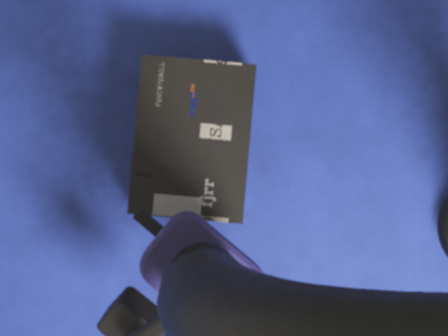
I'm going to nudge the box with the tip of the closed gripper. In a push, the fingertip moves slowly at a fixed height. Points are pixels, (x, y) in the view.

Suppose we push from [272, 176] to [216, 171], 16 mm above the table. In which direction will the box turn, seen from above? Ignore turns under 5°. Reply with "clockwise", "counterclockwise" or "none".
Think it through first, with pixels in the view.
In the view, it goes mostly left.
The center of mass is at [191, 139].
The push's line passes below the center of mass.
Pushing left, below the center of mass, turns it clockwise.
Answer: clockwise
